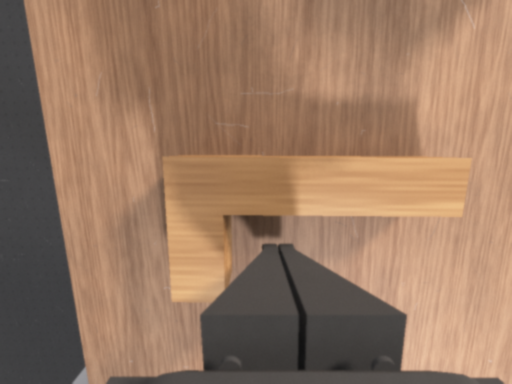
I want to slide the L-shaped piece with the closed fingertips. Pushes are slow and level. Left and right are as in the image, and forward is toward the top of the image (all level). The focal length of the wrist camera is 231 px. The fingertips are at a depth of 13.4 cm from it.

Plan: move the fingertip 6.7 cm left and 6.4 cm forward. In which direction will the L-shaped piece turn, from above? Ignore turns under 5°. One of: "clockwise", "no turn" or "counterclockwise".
clockwise

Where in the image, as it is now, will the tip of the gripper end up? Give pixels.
[153, 142]
